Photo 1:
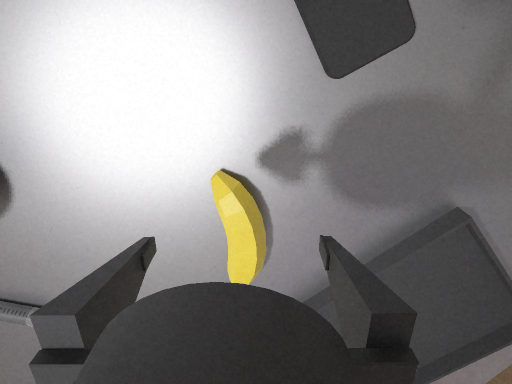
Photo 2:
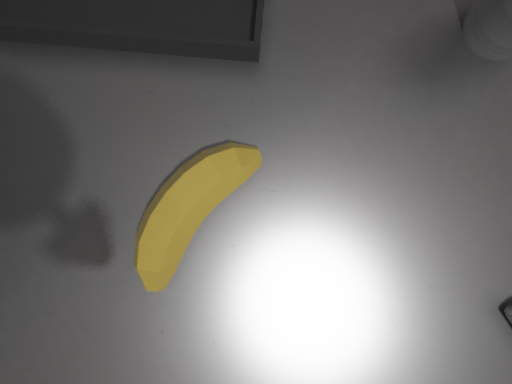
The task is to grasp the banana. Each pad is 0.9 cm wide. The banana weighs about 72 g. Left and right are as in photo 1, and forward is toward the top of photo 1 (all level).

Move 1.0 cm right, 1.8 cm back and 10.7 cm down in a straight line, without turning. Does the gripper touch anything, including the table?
No
